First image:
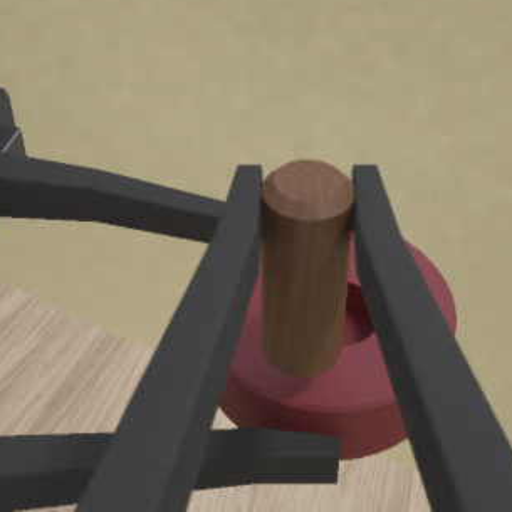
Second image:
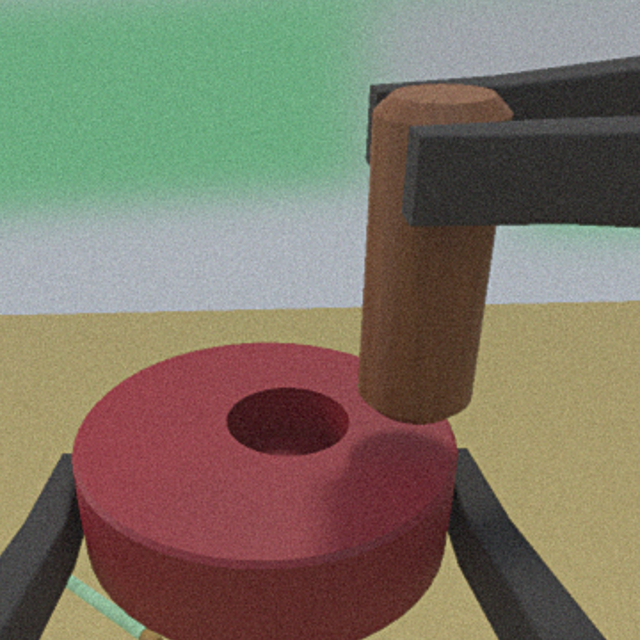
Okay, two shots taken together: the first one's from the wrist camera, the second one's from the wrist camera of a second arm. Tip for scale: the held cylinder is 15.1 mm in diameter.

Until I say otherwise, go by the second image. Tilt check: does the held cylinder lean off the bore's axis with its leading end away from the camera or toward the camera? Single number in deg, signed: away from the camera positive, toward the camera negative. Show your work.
Leading end at (412, 401)
30 mm back along its center line: (434, 185)
If it were straight, that would be at (434, 185)
The difference has a component of 0.0 px toward the camera
At about 2.59 px/mm, that's 0.0 / 2.59 = 0.0 mm
Its tail end leans asin(0.0 / 30) = 0° that way
So: 0
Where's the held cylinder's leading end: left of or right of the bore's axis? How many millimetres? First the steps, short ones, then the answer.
Leading end at (412, 401), bore at (287, 419)
Gap along the axis ≈ 6.9 mm
Pushed straight in, it lands at (408, 443)
Its miss has a component of 122.1 px right
Scale that way ≈ 6.97 px/mm
Offset = 122.1 / 6.97 = 17.5 mm
So: right, 17.5 mm
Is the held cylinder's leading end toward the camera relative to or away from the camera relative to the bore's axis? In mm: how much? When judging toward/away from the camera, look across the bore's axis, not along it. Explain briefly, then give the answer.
The second image: leading end at (412, 401), bore at (287, 419)
The first image: leading end at (300, 350), bore at (336, 311)
Let g be the gap along the axis, d the offset away from the second image's camera, and s the offset to the right in the second image
s ≈ 17.5 mm
In the second image it looks 2.6 mm out along the axis: 0.83 g + 0.55 d - 0.05 s = 2.6
In the first image it looks -6.1 mm across the axis (right is positive): 0.99 d - 0.11 s = -6.1
Solving: g = 7.0 mm, d = -4.2 mm
So: toward, 4.2 mm
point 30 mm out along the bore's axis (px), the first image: (345, 200)
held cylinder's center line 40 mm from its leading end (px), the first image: (308, 181)
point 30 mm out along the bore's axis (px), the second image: (288, 226)
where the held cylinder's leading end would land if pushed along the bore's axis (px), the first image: (299, 374)
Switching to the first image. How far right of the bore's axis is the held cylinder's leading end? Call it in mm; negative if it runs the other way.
-6.6
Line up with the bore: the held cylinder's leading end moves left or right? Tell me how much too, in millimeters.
right, 6.6 mm
